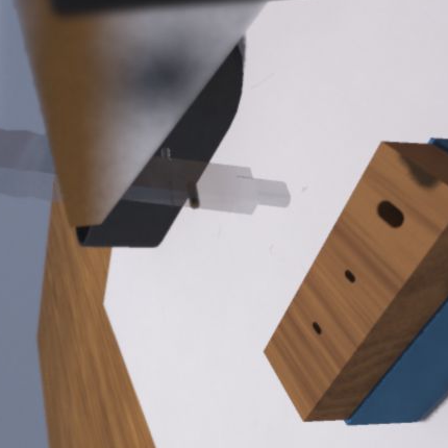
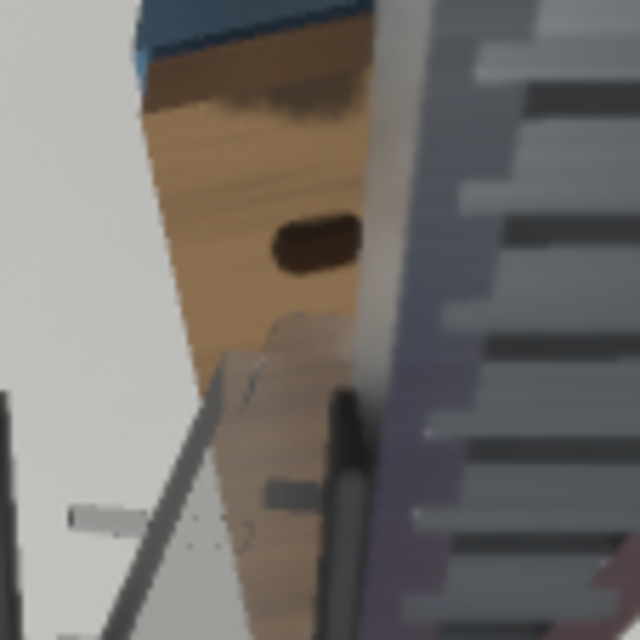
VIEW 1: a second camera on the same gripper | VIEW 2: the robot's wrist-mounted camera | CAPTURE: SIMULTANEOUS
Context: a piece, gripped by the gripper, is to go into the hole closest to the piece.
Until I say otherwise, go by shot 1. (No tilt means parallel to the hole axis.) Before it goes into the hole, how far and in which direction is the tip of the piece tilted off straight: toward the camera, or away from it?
9.8° toward the camera
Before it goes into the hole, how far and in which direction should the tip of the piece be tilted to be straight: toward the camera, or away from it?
9.8° away from the camera
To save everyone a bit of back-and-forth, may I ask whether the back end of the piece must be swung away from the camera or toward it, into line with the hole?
Toward
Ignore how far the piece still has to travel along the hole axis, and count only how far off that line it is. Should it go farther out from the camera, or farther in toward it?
Farther out from the camera, 2 mm.
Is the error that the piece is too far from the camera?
No
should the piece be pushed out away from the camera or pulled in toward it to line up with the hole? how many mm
pushed out away from the camera, 2 mm
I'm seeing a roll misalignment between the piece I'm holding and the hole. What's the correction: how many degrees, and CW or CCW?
12.1° CCW
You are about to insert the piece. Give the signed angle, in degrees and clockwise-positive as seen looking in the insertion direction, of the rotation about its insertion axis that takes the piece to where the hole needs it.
-12.1°
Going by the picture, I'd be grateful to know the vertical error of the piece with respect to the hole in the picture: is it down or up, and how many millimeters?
Up, 3 mm
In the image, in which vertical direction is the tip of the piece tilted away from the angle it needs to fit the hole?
Down
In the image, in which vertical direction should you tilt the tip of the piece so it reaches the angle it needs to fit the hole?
Up
